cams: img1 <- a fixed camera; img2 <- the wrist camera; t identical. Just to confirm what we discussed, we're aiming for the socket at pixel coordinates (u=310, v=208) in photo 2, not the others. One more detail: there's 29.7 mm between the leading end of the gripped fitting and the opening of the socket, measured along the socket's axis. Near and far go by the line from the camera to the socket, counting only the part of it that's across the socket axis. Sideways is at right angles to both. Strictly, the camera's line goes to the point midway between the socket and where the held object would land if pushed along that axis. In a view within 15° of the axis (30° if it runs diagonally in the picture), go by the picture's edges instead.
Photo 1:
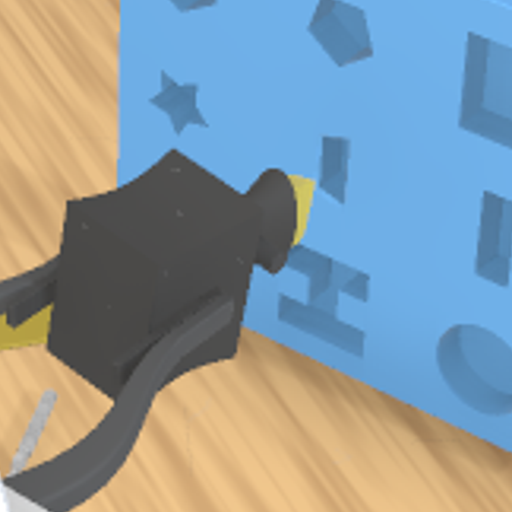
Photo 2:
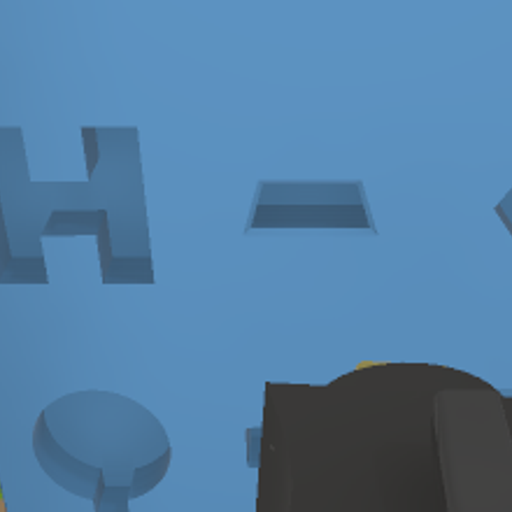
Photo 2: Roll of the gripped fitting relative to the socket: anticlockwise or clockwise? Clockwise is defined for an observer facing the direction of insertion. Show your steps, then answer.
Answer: Across its tip, its midline runs from (350, 377) to (452, 383)
Matched to the socket, that would run from (350, 382) to (453, 378)
So it's rolled about 6° clockwise
Answer: Clockwise
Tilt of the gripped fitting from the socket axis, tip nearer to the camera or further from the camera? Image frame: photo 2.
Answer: Further
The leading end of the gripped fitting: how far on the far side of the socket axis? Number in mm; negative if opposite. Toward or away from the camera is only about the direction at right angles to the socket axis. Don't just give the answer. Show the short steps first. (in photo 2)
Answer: Photo 2: tip at (401, 380), socket at (310, 208)
Photo 1: tip at (301, 201), socket at (331, 169)
Let g be the gap along the axis, d the offset away from photo 2's camera, and s the offset to the right in photo 2
s ≈ 11.8 mm
In photo 2 it looks 22.1 mm out along the axis: 0.39 g + 0.92 d - 0.08 s = 22.1
In photo 1 it looks 9.4 mm out along the axis: 0.72 g - 0.46 d - 0.52 s = 9.4
Solving: g = 29.6 mm, d = 12.5 mm
Answer: 12.5
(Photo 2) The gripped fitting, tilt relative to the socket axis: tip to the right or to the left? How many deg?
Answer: Left, 4 deg
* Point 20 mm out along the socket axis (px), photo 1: (281, 208)
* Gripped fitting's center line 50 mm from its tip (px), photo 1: (143, 285)
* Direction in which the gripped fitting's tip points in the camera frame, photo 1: [0.73, -0.39, 0.56]
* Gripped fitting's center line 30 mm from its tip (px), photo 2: (437, 496)
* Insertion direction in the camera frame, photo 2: [0.00, -0.61, 0.79]
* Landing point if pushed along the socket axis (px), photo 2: (390, 280)
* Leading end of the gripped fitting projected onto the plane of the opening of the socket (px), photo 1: (377, 141)
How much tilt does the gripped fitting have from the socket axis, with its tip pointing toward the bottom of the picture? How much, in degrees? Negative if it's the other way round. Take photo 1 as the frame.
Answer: 8
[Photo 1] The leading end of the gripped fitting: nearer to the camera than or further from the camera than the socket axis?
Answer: Nearer
